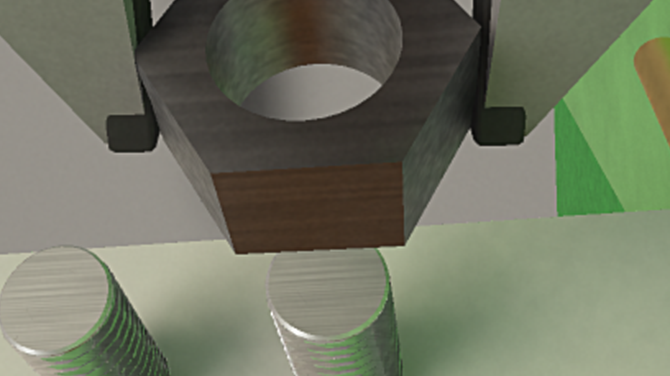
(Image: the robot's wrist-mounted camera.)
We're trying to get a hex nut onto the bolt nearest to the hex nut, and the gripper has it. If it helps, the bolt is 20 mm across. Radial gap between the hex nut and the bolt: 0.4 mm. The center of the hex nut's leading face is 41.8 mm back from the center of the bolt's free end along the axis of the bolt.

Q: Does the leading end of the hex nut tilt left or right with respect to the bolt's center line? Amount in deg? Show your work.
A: Leading end at [316, 132]
10 mm back along its center line: [308, 80]
If it were straight, that would be at [305, 82]
The difference has a component of 3.1 px right
At about 9.01 px/mm, that's 3.1 / 9.01 = 0.3 mm
Its rear end leans asin(0.3 / 10) = 2° that way, so its leading end points left
So: left, 2°
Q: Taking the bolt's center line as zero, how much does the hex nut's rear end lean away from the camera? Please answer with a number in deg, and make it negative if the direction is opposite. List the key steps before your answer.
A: If it were straight, the hex nut would be seen about 35° from end-on
It's seen about 35° from end-on
Its rear end leans 35 - 35 = 0°
So: 0
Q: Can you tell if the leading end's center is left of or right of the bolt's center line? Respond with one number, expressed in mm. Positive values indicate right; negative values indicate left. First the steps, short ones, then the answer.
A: Leading end at [316, 132], bolt at [326, 280]
Gap along the axis ≈ 41.8 mm
Pushed straight on, it lands at [347, 284]
Its miss has a component of 20.0 px right
Scale that way ≈ 6.53 px/mm
Offset = 20.0 / 6.53 = 3.1 mm
So: 3.1
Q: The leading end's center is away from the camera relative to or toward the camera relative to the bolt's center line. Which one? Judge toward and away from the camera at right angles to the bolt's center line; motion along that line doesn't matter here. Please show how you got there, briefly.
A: Leading end at [316, 132], bolt at [326, 280]
Gap along the axis ≈ 41.8 mm
Pushed straight on, it lands at [347, 284]
Its miss has a component of 8.1 px toward the camera
Scale that way ≈ 5.96 px/mm
Offset = 8.1 / 5.96 = 1.4 mm
So: toward
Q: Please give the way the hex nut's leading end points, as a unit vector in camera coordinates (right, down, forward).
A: [0.14, 0.59, 0.79]
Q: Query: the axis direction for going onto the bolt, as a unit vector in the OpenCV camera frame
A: [0.17, 0.58, 0.80]
